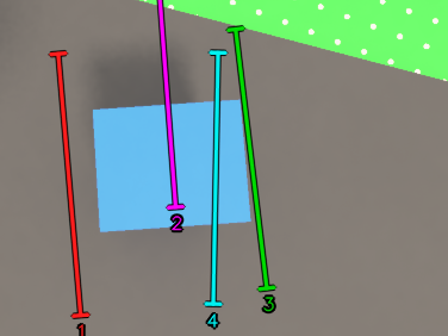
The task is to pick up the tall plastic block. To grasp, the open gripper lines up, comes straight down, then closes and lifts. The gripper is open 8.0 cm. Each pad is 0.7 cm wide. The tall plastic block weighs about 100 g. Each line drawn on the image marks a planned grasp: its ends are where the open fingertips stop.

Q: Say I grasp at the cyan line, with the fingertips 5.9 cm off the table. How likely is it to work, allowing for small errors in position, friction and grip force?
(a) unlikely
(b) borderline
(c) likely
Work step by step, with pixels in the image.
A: Open fingertips: (213, 303) and (218, 52)
Way in: clear.
The fingers overlap it by 3.0 cm from their tips.
Width at the pads: 3.2 cm
Once gripped, the pads press on it head-on.
Weight: about 100 g
Center of mass: (165, 176), 1.7 cm horizontally from the middle of where it's gripped
The pads can hold that.
Answer: c
